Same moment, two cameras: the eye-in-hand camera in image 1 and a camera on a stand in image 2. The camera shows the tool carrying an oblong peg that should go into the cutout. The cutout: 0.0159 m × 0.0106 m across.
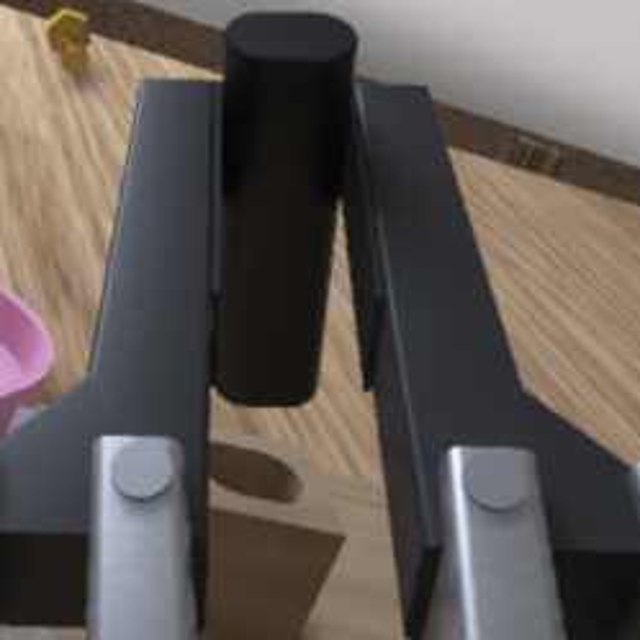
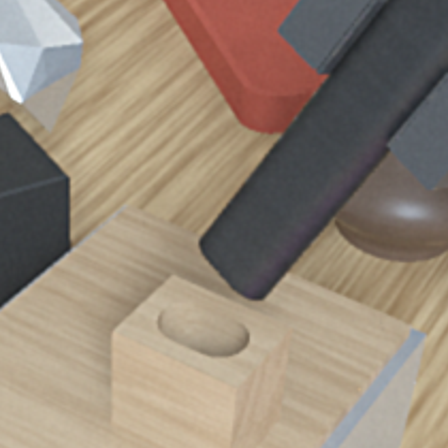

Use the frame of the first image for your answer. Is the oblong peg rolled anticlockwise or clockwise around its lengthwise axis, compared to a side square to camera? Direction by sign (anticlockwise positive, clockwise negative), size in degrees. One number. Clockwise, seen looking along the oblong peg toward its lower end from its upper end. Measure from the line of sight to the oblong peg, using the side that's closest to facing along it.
+5
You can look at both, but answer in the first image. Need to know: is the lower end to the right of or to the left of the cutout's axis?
Left
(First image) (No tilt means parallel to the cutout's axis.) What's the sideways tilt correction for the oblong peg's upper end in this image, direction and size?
Right, 12°
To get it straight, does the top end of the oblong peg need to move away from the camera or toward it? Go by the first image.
Away
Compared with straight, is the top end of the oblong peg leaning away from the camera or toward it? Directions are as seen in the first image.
Toward
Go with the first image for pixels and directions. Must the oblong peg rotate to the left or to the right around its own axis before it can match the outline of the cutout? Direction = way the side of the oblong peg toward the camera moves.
Right
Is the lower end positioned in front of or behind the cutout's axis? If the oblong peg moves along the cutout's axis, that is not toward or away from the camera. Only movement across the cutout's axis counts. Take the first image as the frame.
In front
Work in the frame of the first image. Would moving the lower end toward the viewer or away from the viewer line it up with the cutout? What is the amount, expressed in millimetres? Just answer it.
Away, 2.3 mm
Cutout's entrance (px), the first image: (250, 472)
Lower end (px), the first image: (265, 381)
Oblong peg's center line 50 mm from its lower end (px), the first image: (287, 75)
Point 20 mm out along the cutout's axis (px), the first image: (308, 345)
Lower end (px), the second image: (231, 269)
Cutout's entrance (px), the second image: (203, 329)
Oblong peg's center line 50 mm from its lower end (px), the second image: (441, 13)
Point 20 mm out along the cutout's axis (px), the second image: (211, 229)
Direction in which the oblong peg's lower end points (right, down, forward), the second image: [-0.57, 0.63, 0.53]
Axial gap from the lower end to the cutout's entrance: 13.8 mm
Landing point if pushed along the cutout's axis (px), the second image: (225, 336)
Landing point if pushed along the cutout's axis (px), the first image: (225, 468)
